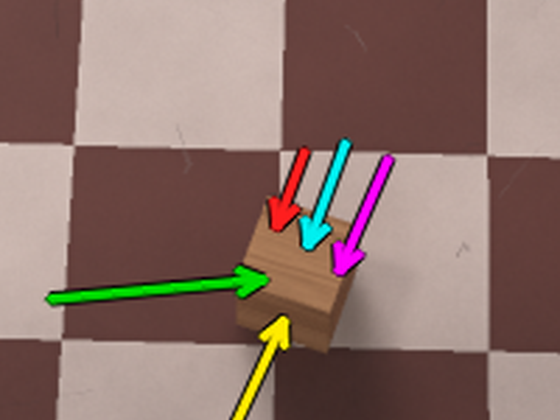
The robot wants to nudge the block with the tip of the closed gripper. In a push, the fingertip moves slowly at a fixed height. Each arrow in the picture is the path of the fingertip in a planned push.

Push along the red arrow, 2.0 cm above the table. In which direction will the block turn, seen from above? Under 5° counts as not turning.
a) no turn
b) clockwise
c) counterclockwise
c

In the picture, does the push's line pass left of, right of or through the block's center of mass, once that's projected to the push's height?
Left of it

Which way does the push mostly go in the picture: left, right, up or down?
down

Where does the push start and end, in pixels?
From (304, 151) to (276, 226)
